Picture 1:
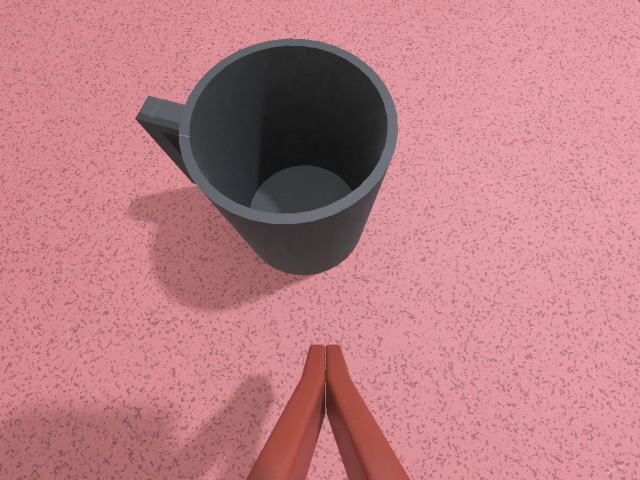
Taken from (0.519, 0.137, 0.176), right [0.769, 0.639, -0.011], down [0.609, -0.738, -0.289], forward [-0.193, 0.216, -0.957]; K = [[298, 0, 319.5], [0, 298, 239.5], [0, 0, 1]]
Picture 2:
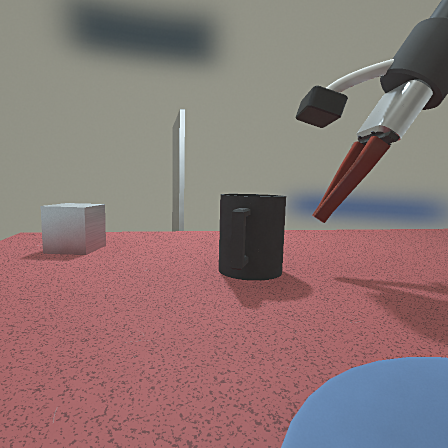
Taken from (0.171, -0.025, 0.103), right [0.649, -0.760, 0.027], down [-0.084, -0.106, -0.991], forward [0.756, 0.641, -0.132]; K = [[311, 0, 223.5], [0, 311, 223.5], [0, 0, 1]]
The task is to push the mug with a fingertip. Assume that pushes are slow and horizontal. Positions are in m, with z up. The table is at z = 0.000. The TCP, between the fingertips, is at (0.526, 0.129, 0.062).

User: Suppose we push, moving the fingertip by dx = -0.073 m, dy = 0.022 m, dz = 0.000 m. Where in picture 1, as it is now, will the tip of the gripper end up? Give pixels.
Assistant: (223, 200)

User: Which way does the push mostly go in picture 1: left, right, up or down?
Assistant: up

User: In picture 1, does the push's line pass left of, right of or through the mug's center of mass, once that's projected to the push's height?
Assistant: Left of it

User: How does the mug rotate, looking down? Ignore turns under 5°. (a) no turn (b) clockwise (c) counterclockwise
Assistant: b

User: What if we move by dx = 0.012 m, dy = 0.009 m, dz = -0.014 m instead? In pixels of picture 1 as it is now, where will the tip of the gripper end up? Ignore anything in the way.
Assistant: (361, 361)
